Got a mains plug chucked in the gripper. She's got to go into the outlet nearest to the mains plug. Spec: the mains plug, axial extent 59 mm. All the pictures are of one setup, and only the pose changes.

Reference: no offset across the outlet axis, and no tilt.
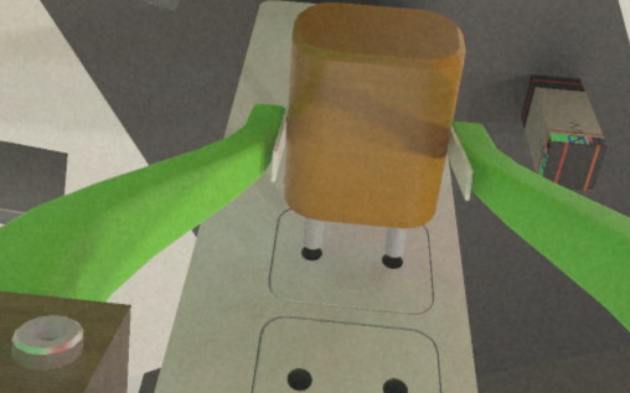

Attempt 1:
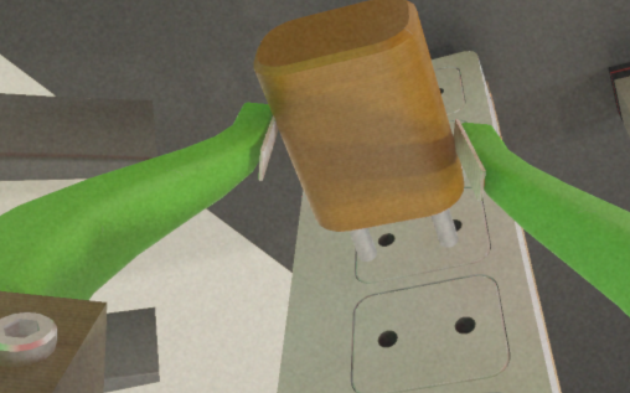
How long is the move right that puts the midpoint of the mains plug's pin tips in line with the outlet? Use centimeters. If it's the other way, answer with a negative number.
-0.35
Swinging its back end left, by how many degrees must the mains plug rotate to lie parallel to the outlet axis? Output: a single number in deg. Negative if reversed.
2
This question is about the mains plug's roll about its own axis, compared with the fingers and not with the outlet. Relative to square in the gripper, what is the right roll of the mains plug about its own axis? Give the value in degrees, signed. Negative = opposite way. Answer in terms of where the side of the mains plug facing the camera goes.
0
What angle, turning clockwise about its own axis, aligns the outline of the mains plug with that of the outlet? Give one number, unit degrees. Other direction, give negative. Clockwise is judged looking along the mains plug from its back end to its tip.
0
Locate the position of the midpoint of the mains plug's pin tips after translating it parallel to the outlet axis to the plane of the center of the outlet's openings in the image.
(435, 316)
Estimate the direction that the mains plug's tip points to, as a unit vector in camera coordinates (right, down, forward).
[0.31, 0.85, 0.43]

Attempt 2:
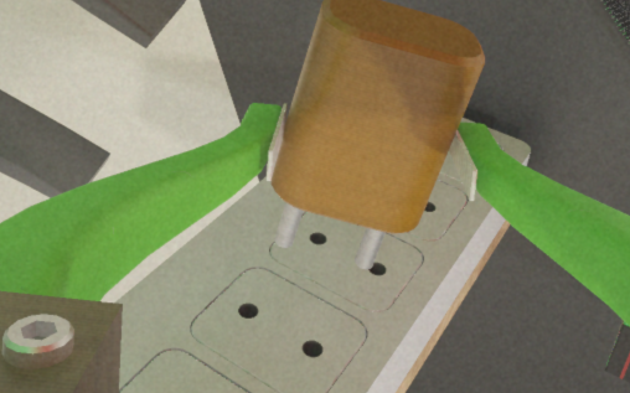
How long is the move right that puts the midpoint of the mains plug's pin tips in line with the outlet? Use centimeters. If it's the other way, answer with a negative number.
-0.78
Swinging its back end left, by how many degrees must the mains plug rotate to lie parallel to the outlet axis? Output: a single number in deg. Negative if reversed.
9
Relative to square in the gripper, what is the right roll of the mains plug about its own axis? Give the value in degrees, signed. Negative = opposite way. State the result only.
0
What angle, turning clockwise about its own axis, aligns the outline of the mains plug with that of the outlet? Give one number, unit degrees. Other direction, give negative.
28
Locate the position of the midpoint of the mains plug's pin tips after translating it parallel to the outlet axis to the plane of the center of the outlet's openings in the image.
(311, 335)
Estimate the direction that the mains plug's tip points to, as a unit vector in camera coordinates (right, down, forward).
[-0.26, 0.88, 0.39]

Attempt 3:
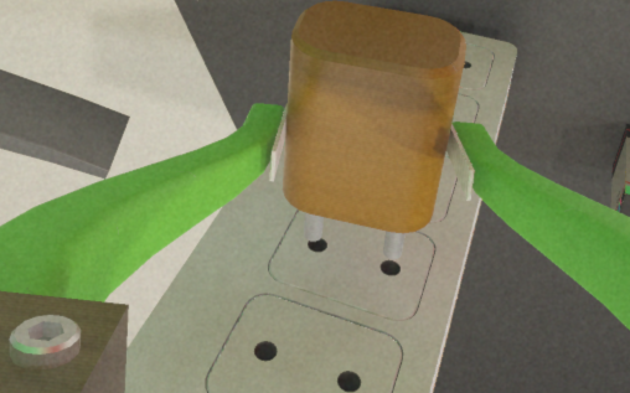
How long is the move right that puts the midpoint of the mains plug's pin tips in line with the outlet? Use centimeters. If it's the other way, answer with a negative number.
0.07
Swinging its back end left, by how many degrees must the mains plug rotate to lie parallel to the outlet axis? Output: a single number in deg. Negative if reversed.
1
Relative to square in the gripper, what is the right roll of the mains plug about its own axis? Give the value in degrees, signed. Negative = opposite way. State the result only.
-9
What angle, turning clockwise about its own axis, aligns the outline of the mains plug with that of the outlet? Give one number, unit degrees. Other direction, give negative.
7
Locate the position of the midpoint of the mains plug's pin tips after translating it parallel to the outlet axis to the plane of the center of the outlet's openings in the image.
(348, 275)
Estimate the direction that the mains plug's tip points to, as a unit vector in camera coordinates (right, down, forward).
[-0.06, 0.84, 0.54]

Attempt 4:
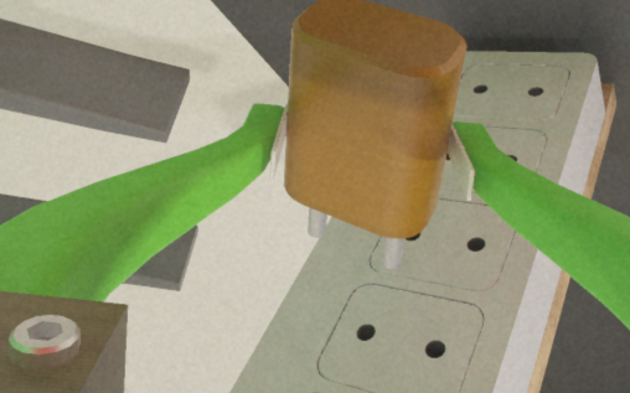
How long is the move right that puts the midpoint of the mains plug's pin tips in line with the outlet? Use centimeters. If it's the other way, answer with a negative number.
0.22
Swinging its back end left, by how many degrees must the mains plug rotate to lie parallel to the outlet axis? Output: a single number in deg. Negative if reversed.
20
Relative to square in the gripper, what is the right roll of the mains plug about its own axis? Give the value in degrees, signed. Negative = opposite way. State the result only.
-22
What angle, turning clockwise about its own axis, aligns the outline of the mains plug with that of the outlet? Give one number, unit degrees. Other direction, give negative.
1
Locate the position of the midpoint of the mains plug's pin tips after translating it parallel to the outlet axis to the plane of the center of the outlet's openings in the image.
(387, 333)
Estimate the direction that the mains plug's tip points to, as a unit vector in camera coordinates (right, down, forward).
[-0.05, 0.86, 0.51]

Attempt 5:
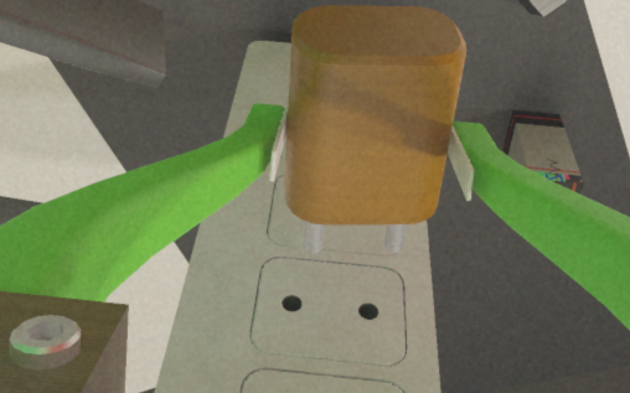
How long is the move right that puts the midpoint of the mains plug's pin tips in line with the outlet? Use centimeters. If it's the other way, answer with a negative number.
-0.39
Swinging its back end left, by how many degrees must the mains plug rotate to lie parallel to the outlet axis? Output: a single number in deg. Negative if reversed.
0
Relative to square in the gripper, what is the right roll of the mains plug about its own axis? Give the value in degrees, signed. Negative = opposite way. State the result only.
8
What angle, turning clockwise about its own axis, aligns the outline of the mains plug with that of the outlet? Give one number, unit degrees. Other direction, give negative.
8
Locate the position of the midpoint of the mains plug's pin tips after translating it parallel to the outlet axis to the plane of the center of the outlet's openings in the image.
(345, 308)
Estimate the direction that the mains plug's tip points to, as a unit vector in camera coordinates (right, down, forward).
[-0.05, 0.86, 0.51]

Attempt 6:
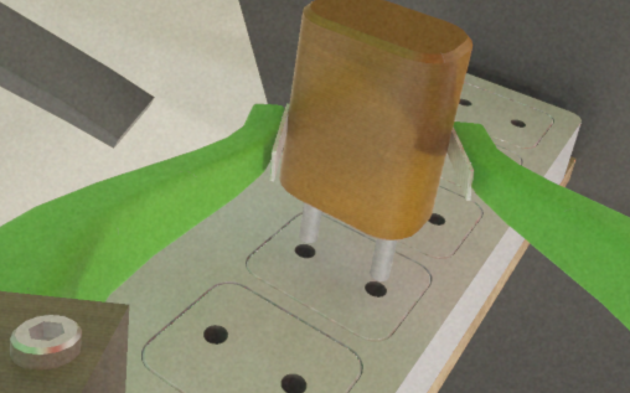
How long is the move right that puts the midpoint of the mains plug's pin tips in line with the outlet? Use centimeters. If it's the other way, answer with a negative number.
-0.01
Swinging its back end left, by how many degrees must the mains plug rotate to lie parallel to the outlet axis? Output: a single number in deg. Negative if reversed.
0
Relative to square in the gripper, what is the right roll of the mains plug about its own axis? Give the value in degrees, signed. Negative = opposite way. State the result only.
-29
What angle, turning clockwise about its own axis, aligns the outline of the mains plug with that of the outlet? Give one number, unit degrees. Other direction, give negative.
0
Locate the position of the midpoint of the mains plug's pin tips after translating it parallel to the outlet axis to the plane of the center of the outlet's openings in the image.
(340, 268)
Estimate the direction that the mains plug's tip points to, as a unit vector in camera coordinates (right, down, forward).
[-0.13, 0.91, 0.40]

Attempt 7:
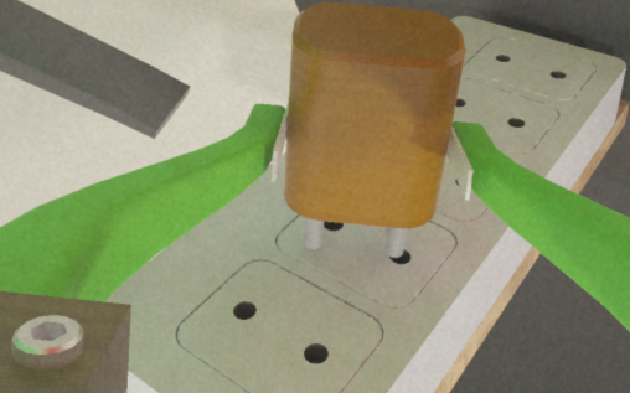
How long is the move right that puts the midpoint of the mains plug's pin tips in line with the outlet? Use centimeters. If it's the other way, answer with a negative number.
0.30
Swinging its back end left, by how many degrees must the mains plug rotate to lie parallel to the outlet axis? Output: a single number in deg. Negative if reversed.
4
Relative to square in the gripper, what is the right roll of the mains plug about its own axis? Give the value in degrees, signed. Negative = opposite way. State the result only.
0
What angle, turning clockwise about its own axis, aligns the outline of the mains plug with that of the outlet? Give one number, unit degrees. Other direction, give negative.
32
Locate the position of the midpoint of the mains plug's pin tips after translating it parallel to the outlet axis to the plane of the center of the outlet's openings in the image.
(352, 253)
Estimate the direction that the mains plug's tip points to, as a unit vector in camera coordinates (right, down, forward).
[-0.05, 0.86, 0.51]
